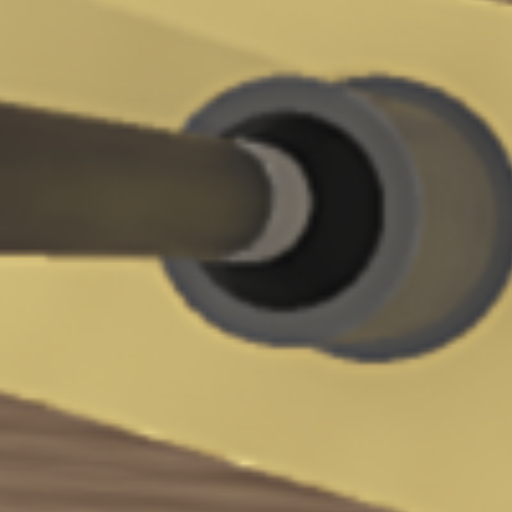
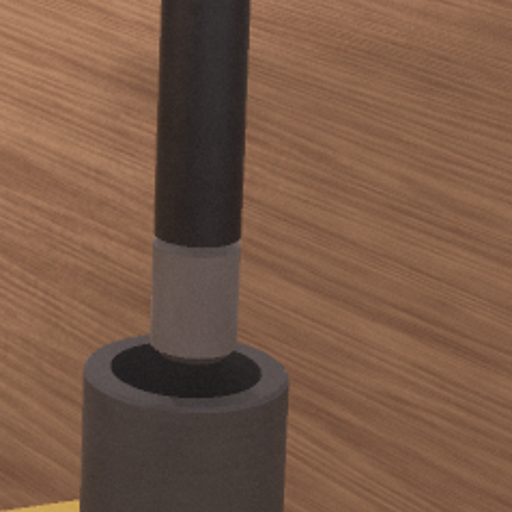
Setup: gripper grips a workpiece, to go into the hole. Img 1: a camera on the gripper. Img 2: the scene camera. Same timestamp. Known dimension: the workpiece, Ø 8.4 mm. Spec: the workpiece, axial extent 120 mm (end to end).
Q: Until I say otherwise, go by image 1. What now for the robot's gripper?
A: It's lined up and straight, so guide it straight in.
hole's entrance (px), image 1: (283, 211)
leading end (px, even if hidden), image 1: (254, 202)
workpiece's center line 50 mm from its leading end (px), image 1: (47, 183)
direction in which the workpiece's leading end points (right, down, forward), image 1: [0.42, 0.00, 0.91]
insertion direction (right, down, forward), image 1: [0.42, 0.00, 0.91]
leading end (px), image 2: (192, 352)
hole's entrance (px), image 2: (185, 369)
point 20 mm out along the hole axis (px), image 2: (192, 171)
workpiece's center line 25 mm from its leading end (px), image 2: (202, 101)
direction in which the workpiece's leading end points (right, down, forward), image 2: [-0.01, 0.98, 0.19]
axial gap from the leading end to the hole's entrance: 2.3 mm
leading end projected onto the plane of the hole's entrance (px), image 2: (192, 375)
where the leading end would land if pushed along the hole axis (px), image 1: (261, 203)
